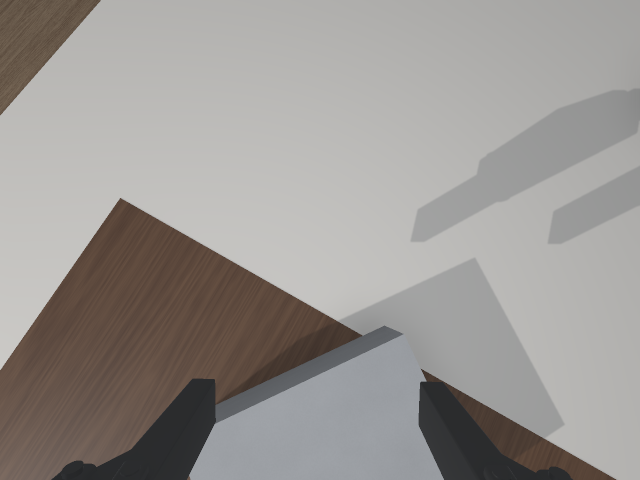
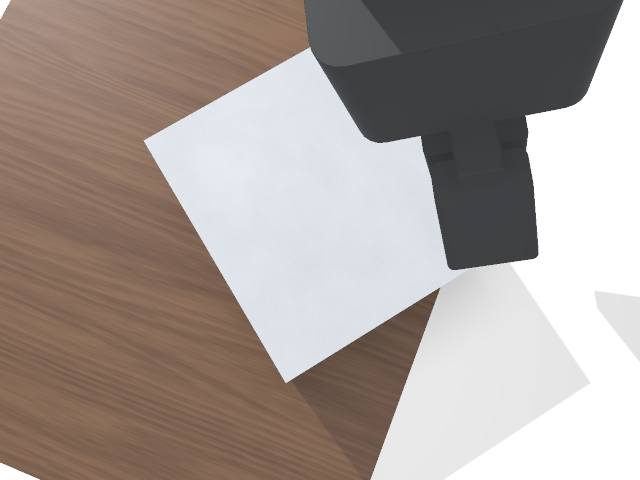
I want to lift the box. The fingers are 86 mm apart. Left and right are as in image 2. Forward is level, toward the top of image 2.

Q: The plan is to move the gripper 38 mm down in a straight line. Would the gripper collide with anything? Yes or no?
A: No
